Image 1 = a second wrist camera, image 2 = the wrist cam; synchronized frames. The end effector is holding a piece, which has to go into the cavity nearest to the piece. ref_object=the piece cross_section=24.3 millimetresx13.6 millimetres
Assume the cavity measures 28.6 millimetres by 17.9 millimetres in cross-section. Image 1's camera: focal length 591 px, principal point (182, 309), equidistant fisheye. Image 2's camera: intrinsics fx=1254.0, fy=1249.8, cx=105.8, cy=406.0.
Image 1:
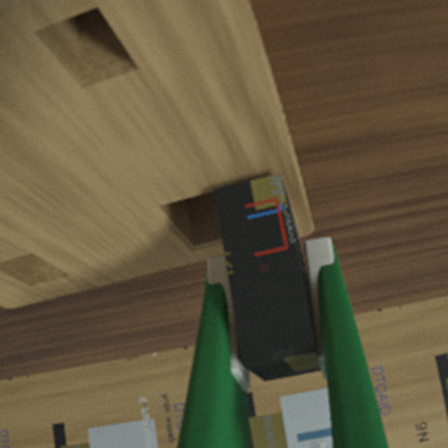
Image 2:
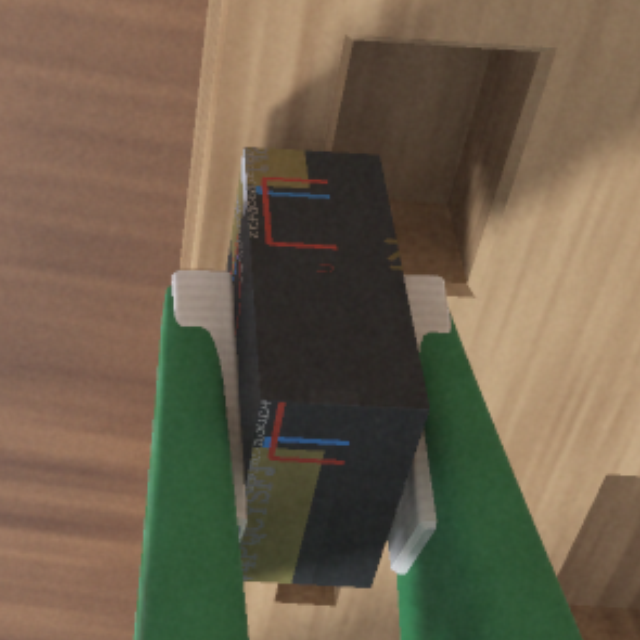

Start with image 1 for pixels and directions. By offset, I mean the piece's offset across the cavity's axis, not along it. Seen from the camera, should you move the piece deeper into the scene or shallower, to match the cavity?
Deeper

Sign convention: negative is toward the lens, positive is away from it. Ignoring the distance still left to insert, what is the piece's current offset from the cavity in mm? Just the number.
-10

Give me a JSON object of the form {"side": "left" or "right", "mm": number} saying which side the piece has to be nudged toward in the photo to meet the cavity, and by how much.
{"side": "left", "mm": 10}

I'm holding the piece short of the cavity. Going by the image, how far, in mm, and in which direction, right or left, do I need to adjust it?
10 mm, left
